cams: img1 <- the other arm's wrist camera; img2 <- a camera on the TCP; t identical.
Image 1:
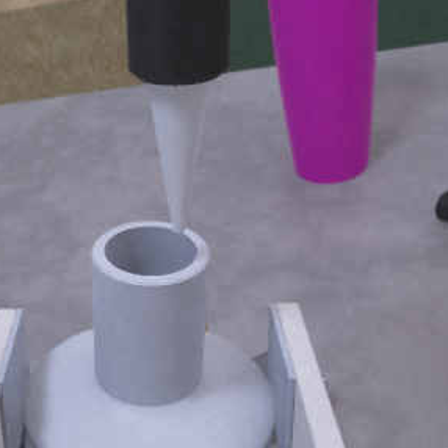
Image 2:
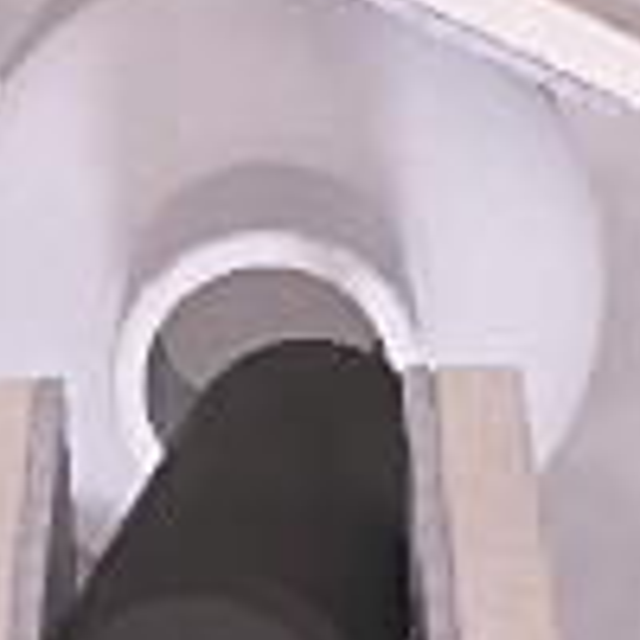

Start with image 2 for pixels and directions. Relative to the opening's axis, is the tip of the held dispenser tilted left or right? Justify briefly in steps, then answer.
Tip at (354, 370)
50 mm back along its center line: (246, 624)
If it were straight, that would be at (380, 638)
The difference has a component of 134.5 px left
At about 24.73 px/mm, that's 134.5 / 24.73 = 5.4 mm
Its tail end leans asin(5.4 / 50) = 6° that way, so its tip points right
Final answer: Right

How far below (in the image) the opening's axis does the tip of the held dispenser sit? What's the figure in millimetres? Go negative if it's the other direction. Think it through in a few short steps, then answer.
Tip at (354, 370), opening at (267, 387)
Gap along the axis ≈ 5.4 mm
Pushed straight in, it lands at (352, 349)
Its miss has a component of 39.5 px up in the image
Scale that way ≈ 17.6 px/mm
Offset = 39.5 / 17.6 = 2.2 mm
Final answer: -2.2
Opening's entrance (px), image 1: (150, 250)
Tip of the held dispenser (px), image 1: (179, 230)
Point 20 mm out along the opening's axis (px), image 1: (153, 125)
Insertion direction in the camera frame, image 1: [0.03, 0.81, 0.59]
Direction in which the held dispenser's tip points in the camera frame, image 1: [0.06, 0.86, 0.50]
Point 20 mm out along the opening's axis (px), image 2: (266, 475)
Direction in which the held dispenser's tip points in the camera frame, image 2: [0.20, -0.22, 0.96]
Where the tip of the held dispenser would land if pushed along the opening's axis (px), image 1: (177, 262)
